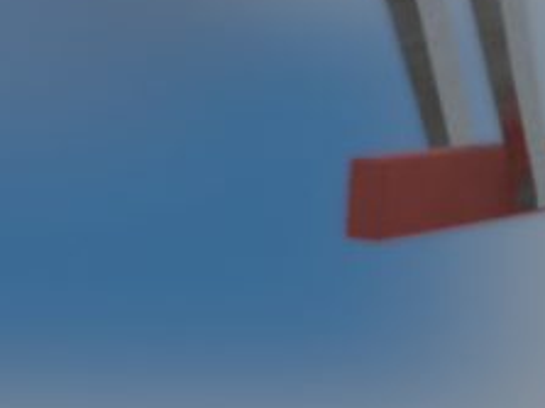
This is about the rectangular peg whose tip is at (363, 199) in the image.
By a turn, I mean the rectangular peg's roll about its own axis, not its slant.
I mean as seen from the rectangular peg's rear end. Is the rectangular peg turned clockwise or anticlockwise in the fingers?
Anticlockwise
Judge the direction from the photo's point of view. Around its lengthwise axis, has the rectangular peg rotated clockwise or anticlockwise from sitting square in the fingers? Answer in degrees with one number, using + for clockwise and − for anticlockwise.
+17
